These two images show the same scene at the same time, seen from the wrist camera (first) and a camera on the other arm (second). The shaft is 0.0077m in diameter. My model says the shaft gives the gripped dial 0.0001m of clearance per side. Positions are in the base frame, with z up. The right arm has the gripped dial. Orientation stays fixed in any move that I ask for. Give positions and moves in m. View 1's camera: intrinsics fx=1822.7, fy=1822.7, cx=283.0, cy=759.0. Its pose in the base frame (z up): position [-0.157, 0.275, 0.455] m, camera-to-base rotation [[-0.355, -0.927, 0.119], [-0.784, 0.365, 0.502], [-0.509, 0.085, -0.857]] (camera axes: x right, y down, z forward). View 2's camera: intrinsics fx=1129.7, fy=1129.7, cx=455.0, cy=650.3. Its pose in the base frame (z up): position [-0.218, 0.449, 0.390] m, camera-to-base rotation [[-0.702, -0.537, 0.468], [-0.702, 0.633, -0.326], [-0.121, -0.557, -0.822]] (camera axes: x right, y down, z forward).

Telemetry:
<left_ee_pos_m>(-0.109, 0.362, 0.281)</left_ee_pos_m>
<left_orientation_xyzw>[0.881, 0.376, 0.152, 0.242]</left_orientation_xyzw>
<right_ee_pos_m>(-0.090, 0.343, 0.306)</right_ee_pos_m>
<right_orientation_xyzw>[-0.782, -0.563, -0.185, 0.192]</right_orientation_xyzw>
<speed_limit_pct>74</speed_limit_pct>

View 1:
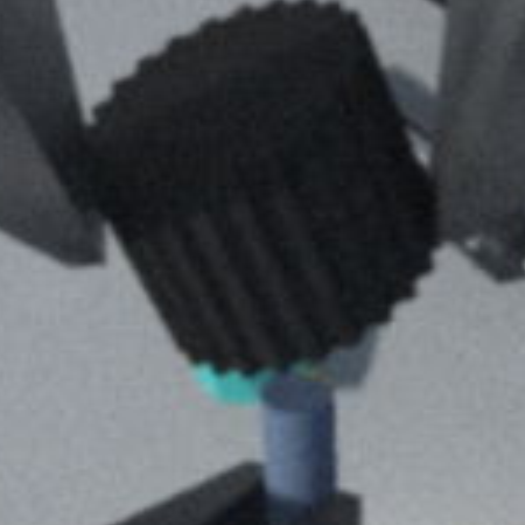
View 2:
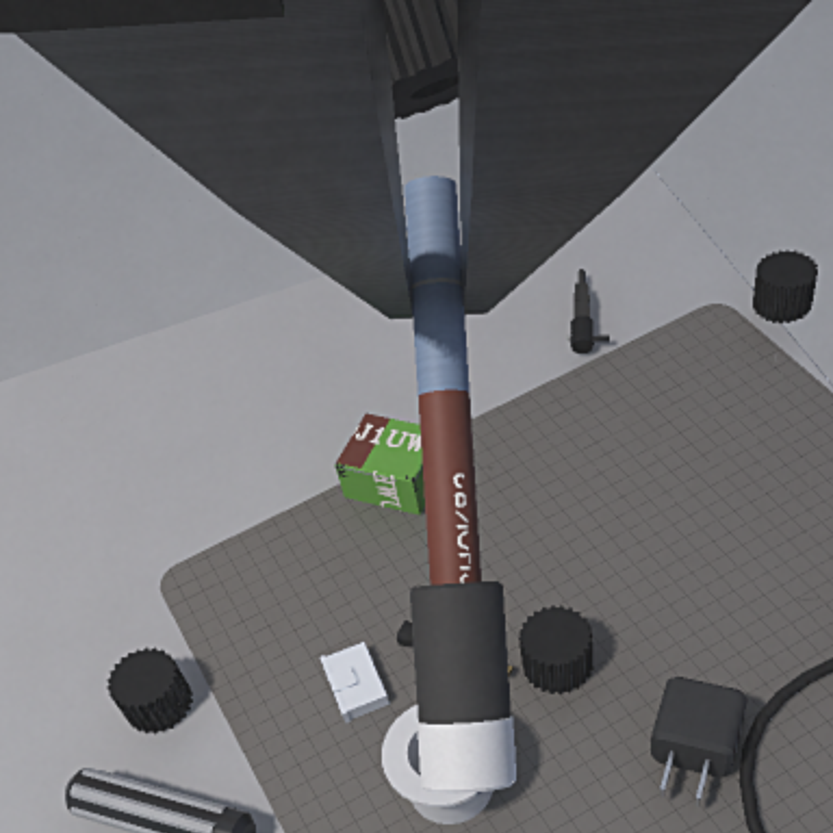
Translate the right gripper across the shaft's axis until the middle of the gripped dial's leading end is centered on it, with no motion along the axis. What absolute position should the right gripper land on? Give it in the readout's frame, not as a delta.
(-0.089, 0.344, 0.306)
